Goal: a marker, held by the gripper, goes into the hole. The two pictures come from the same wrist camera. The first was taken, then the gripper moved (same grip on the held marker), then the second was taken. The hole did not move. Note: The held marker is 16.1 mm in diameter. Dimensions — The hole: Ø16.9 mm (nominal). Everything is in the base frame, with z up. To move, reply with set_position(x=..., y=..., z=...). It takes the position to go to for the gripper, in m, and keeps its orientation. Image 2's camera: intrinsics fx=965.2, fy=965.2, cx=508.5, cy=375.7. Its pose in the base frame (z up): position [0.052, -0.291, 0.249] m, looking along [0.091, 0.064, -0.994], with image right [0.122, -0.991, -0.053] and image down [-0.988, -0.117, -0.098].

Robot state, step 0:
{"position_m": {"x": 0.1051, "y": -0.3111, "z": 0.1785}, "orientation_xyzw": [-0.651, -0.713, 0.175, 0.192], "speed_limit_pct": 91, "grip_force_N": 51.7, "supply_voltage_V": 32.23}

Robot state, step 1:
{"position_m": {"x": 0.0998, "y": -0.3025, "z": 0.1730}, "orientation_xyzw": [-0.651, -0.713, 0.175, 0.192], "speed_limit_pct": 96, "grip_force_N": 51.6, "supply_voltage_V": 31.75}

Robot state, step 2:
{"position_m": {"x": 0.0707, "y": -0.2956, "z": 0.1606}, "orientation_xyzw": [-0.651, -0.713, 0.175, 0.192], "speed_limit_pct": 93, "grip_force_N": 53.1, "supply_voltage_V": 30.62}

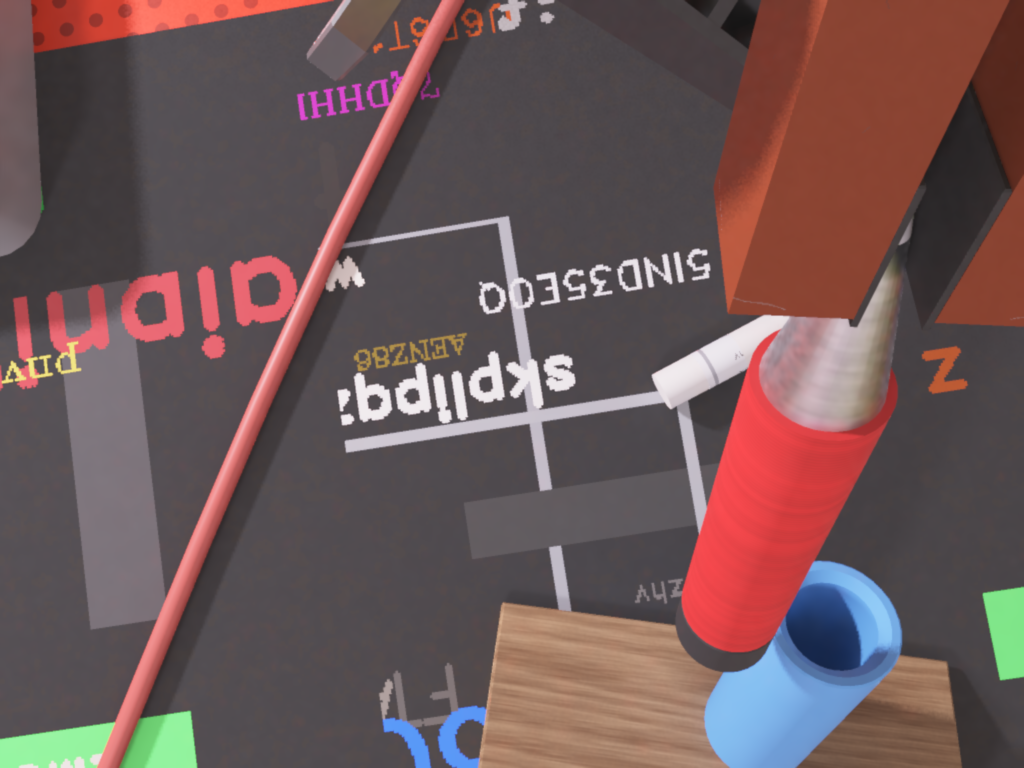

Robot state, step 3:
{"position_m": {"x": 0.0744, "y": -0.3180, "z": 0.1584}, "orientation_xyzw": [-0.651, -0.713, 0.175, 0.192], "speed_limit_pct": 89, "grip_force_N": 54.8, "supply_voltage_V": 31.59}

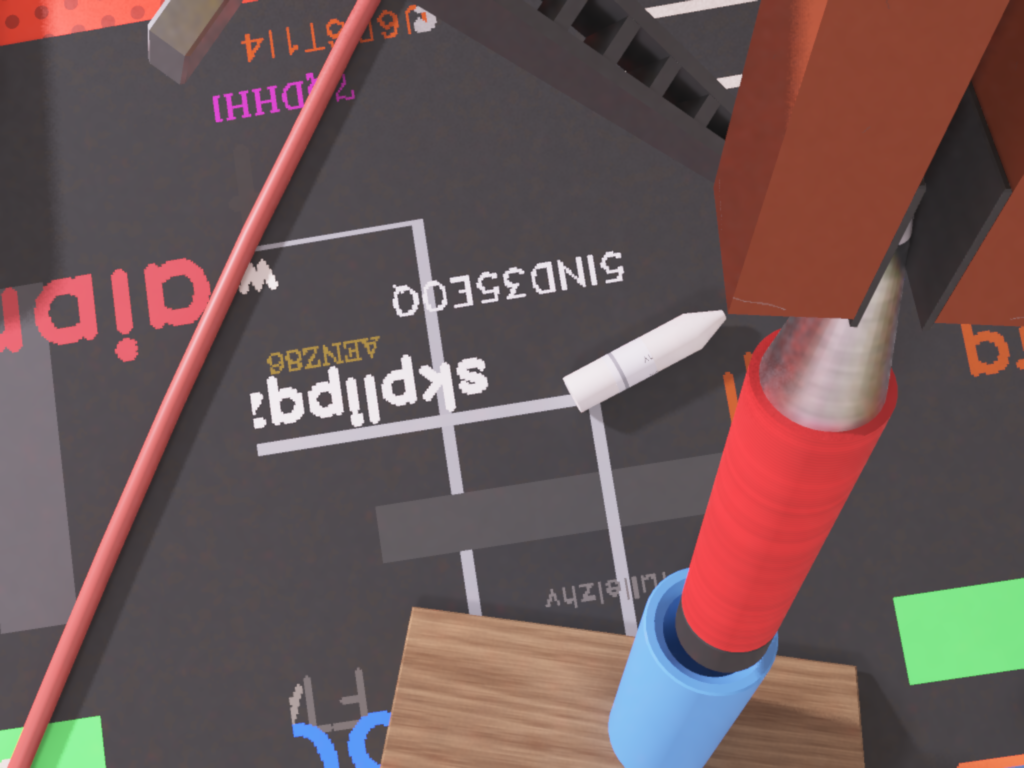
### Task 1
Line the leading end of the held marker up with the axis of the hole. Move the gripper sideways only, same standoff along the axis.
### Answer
set_position(x=0.0777, y=-0.3178, z=0.1565)

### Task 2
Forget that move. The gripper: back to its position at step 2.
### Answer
set_position(x=0.0707, y=-0.2956, z=0.1606)
